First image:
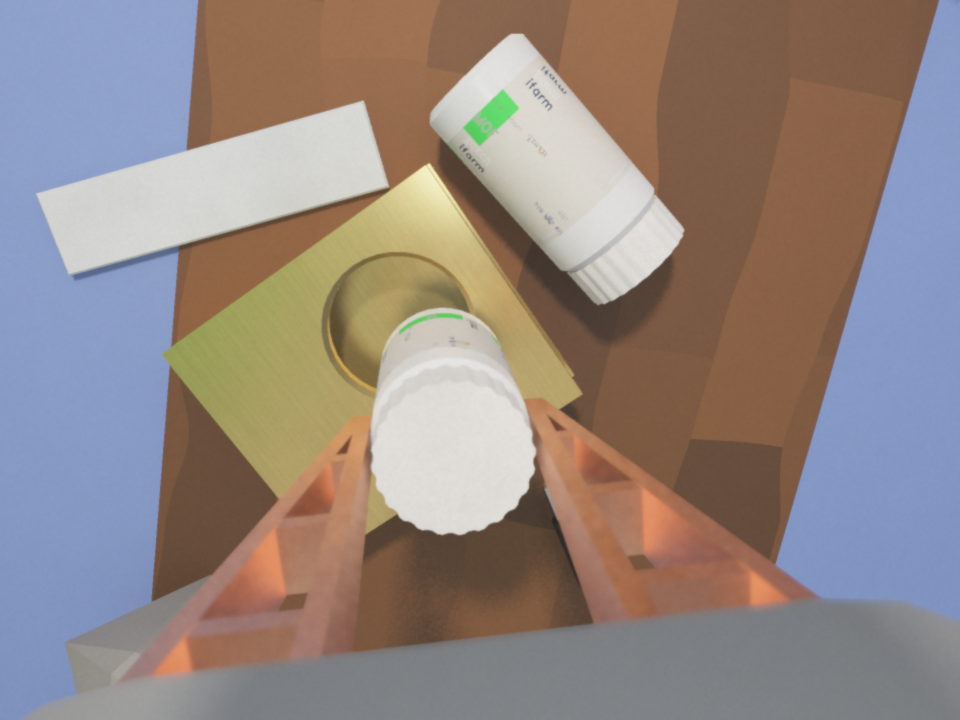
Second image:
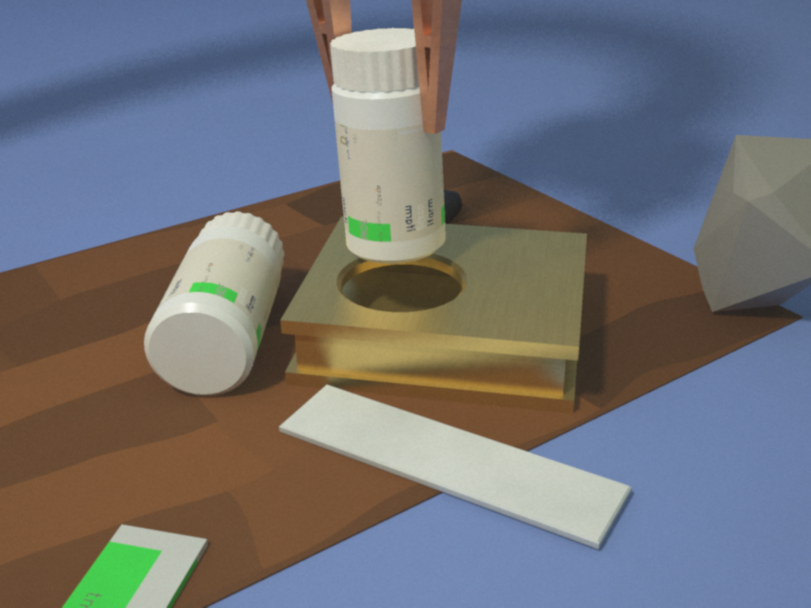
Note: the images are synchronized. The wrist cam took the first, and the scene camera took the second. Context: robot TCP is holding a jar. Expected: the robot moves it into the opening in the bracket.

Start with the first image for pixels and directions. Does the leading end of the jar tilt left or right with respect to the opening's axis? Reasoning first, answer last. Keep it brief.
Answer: Leading end at (442, 366)
50 mm back along its center line: (449, 426)
If it were straight, that would be at (435, 427)
The difference has a component of 14.7 px right
At about 4.59 px/mm, that's 14.7 / 4.59 = 3.2 mm
Its back end leans asin(3.2 / 50) = 4° that way, so its leading end points left
=> Left
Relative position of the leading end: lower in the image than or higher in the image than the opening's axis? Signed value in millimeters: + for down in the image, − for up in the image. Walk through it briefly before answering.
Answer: Leading end at (442, 366), opening at (399, 329)
Gap along the axis ≈ 5.2 mm
Pushed straight in, it lands at (443, 361)
Its miss has a component of 32.7 px down in the image
Scale that way ≈ 3.46 px/mm
Offset = 32.7 / 3.46 = 9.5 mm
=> 9.5
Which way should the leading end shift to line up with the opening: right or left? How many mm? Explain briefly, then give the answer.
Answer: Leading end at (442, 366), opening at (399, 329)
Gap along the axis ≈ 5.2 mm
Pushed straight in, it lands at (443, 361)
Its miss has a component of 43.5 px right
Scale that way ≈ 3.56 px/mm
Offset = 43.5 / 3.56 = 12.2 mm
=> 12.2 mm left
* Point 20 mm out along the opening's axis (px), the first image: (392, 346)
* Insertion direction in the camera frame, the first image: [-0.01, -0.26, 0.97]
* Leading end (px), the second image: (396, 244)
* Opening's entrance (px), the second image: (401, 279)
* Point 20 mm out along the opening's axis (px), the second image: (401, 224)
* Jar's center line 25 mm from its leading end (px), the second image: (391, 175)
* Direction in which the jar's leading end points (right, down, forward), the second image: [0.06, 0.89, 0.46]
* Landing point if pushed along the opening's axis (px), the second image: (396, 258)
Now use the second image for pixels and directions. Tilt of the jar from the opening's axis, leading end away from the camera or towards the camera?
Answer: Towards
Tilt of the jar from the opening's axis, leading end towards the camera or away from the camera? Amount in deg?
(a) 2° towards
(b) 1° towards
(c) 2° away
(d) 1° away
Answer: a
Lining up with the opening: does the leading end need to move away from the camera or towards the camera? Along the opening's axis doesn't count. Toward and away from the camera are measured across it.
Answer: Towards
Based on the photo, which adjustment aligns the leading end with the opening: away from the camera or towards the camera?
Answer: Towards
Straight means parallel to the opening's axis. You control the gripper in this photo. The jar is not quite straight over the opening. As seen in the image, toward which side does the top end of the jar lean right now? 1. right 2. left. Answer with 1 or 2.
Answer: 2
